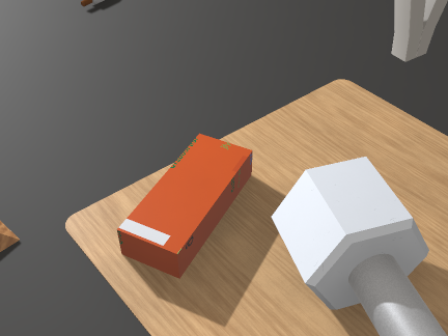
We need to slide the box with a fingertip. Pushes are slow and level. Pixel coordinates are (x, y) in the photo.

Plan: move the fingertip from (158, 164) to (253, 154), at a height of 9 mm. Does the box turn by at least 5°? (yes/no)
yes
